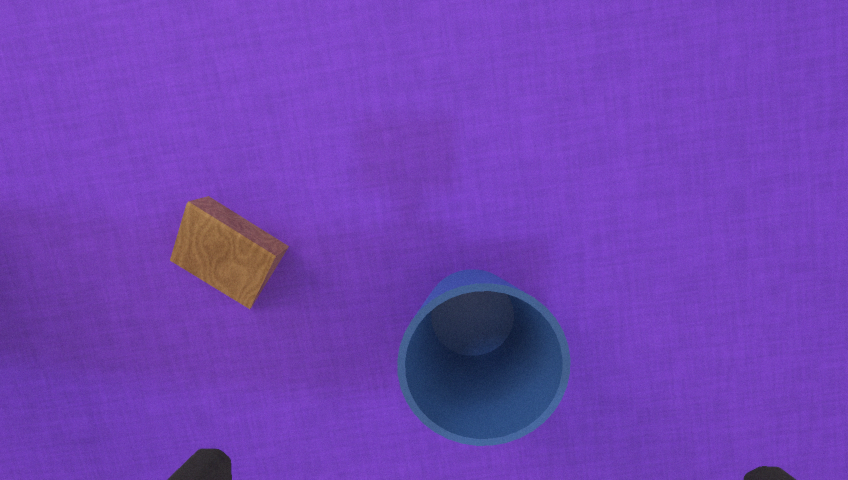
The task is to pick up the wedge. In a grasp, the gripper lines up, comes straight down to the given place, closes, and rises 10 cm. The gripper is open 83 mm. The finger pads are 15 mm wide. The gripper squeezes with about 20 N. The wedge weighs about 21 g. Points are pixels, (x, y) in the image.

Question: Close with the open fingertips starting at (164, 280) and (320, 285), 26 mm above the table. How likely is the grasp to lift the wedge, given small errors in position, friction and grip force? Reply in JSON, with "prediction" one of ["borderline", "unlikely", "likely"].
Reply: {"prediction": "unlikely"}
